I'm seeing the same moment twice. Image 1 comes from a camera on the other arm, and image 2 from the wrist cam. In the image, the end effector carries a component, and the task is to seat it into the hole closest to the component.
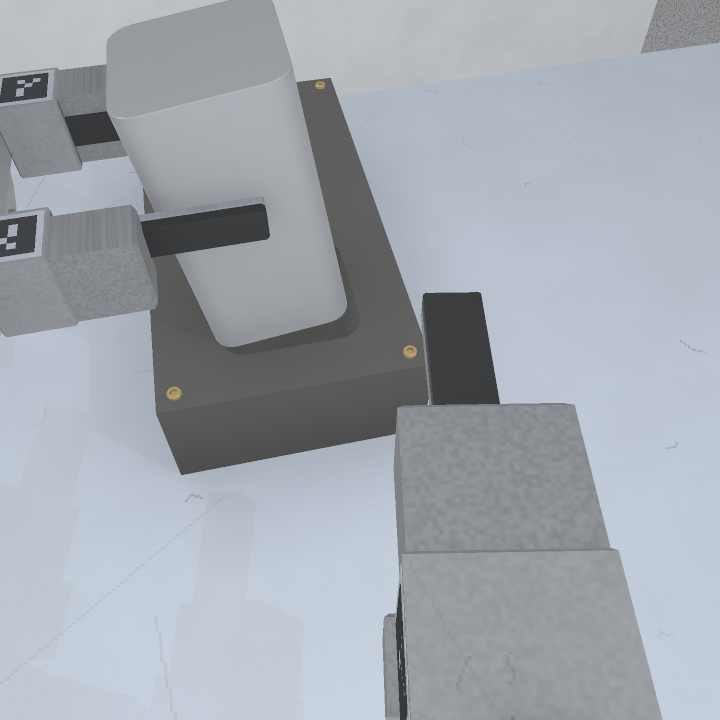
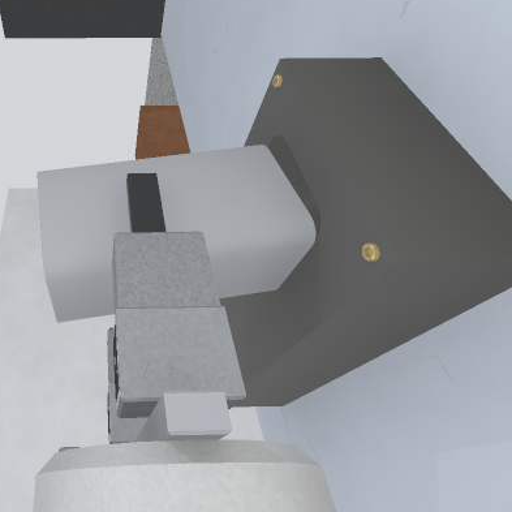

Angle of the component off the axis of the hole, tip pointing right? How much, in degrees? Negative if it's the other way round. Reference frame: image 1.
8
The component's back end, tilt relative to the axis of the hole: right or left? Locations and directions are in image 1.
left
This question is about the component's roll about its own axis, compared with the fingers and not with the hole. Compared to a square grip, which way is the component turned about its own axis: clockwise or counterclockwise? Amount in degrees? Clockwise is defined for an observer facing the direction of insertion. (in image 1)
0°
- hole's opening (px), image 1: x=283, y=294
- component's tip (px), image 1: x=274, y=286
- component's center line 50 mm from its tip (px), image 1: x=229, y=155
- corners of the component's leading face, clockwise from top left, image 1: x=205, y=258, x=325, y=227, x=351, y=316, x=217, y=352
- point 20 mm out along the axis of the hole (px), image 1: x=277, y=248
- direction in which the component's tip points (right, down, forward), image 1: [0.14, 0.60, 0.79]
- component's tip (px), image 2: x=267, y=218
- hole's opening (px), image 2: x=274, y=210
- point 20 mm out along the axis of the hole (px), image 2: x=219, y=211
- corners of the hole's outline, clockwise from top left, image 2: x=278, y=124, x=327, y=225, x=271, y=293, x=241, y=201
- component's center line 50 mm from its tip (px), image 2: x=130, y=236
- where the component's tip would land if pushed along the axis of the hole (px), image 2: x=275, y=218
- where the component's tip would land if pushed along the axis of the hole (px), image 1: x=275, y=293
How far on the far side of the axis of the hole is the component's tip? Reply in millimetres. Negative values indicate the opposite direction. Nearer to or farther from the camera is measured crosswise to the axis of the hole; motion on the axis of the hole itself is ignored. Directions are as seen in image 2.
-1
